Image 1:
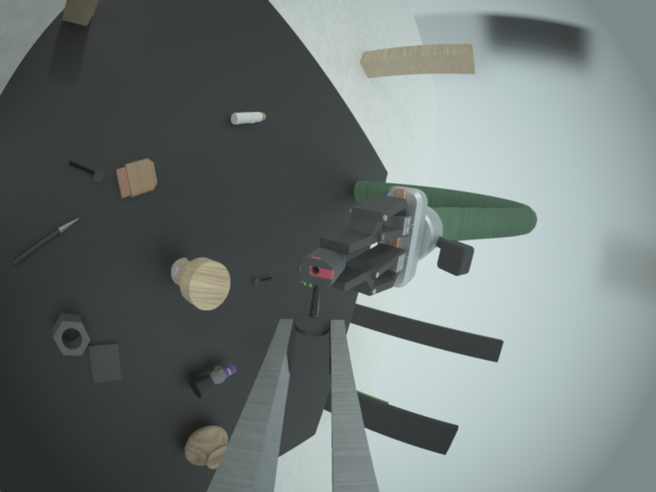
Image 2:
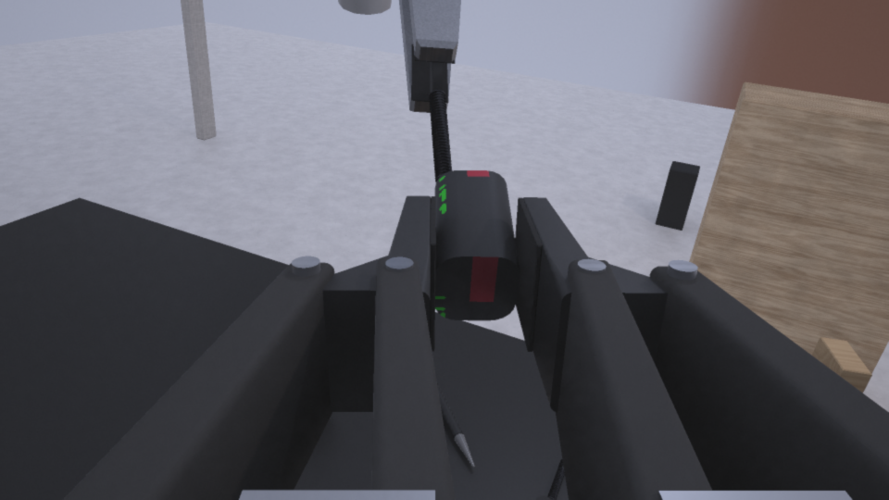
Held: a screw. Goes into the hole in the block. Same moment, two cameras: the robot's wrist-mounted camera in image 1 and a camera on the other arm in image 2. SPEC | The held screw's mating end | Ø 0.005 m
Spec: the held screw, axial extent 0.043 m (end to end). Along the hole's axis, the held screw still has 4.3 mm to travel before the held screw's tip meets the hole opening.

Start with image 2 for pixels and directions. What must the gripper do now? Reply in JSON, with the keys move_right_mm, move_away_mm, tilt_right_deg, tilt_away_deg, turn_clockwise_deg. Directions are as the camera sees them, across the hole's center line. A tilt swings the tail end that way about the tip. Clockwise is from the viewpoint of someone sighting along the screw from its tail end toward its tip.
{"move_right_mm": 8.7, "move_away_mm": 4.7, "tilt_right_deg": 2, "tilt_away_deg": 17, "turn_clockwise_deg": 0}
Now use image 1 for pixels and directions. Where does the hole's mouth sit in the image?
(314, 270)
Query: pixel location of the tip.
(317, 288)
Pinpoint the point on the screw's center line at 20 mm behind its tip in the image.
(315, 306)
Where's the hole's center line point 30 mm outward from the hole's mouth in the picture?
(293, 289)
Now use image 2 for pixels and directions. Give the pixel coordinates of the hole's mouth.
(477, 202)
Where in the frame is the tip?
(444, 181)
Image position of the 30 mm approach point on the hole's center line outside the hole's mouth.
(472, 143)
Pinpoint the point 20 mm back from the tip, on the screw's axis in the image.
(439, 125)
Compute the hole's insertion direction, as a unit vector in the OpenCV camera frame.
[0.01, 0.67, -0.74]
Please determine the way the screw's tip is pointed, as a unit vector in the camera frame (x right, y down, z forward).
[0.07, 0.86, -0.51]
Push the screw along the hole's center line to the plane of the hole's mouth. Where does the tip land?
(444, 190)
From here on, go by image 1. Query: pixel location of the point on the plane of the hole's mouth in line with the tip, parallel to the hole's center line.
(319, 285)
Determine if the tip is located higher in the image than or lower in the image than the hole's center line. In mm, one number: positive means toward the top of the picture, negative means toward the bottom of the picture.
-9.4
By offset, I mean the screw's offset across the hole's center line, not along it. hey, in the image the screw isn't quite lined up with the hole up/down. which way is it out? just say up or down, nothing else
down
